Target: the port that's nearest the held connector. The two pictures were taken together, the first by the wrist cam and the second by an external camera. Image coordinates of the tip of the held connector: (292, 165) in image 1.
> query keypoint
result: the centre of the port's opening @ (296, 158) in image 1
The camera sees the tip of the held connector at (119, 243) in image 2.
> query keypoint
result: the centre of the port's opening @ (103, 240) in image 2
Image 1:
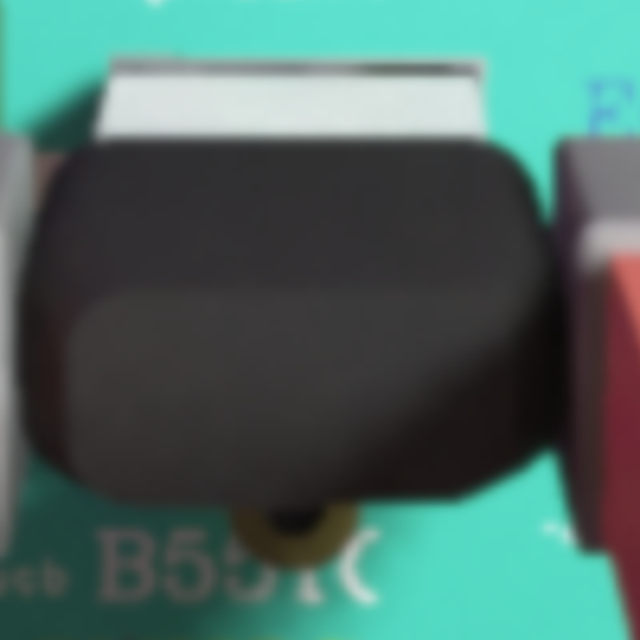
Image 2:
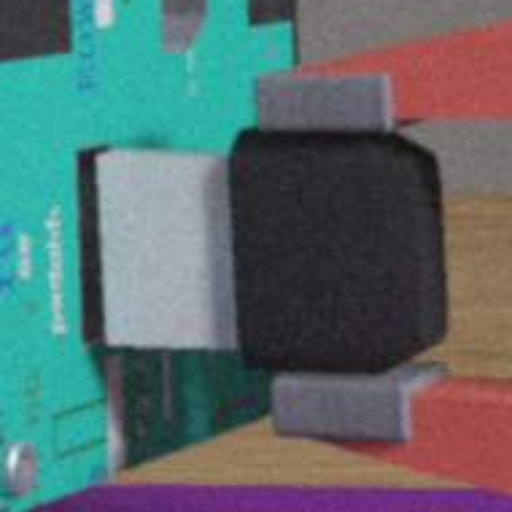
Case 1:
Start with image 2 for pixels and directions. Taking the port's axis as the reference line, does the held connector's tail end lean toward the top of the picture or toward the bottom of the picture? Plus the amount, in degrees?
Up, 2.6°
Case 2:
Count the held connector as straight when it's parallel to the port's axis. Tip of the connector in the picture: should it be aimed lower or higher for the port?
higher
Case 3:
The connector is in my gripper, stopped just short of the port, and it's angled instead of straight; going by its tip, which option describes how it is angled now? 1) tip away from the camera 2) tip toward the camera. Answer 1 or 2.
2
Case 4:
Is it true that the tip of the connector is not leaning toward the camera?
No
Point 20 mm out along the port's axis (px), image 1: (286, 226)
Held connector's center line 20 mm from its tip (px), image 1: (292, 270)
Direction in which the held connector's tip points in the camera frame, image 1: [-0.03, -0.22, 0.98]
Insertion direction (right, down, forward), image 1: [0.00, -0.11, 0.99]
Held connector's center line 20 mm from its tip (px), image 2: (275, 246)
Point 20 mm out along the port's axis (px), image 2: (252, 250)
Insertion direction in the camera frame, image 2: [-0.80, 0.04, 0.60]
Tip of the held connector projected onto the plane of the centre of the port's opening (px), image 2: (104, 242)
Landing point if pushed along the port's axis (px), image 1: (293, 158)
